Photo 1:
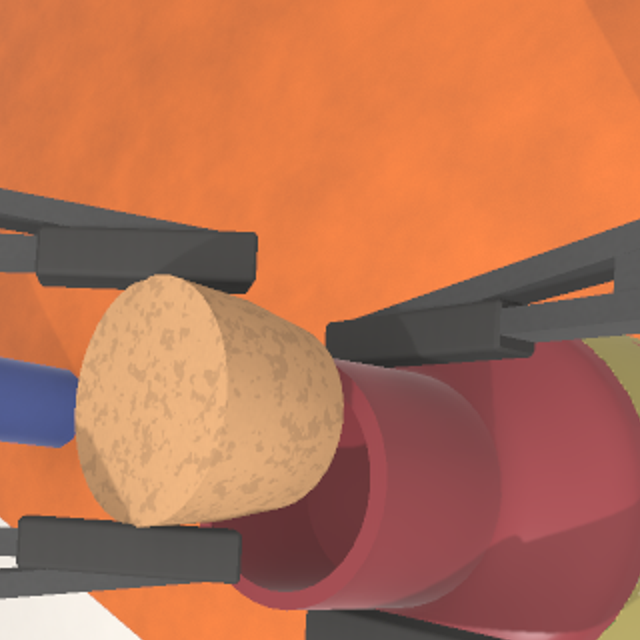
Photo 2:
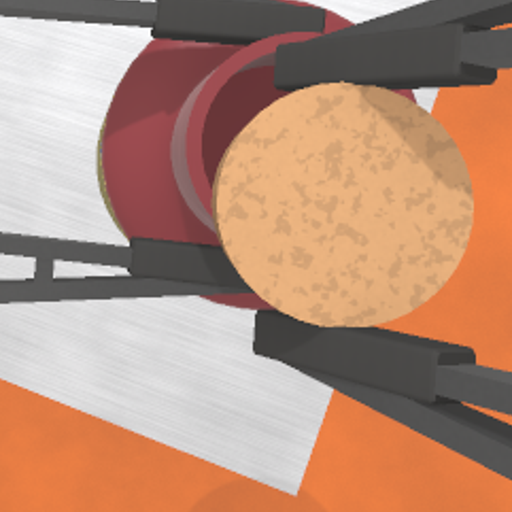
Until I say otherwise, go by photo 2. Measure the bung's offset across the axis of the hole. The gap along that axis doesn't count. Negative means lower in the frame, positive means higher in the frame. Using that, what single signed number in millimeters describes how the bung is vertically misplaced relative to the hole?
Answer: -9.1 mm

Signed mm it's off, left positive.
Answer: 0.8 mm

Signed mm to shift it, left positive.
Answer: -0.8 mm

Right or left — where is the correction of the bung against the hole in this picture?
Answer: Right
